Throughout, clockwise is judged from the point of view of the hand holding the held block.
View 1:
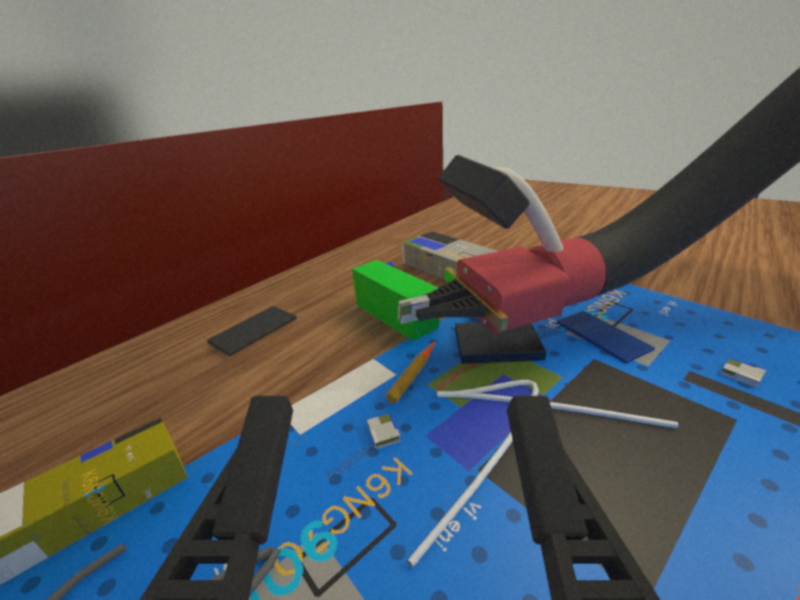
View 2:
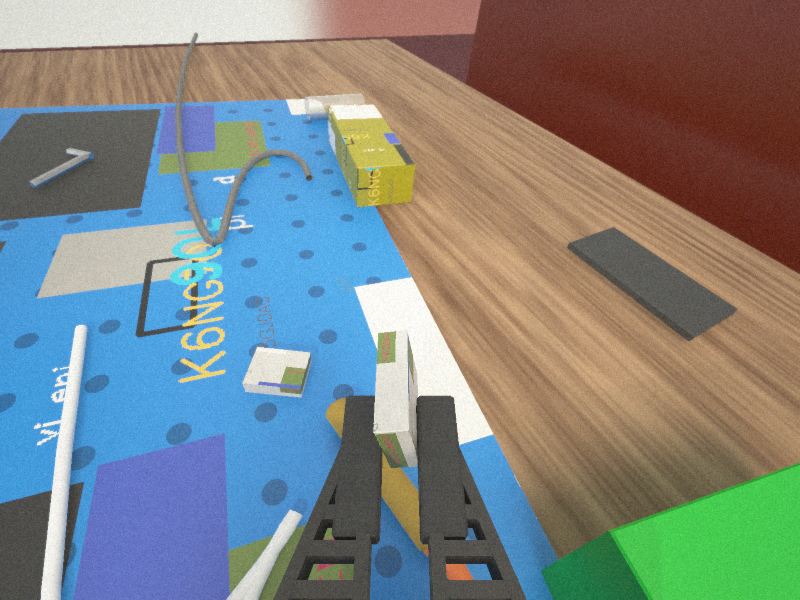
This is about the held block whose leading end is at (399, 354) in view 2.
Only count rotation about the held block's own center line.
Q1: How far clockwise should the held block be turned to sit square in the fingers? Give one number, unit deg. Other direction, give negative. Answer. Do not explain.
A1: +9
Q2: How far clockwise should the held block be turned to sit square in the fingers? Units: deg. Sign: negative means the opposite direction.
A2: +9
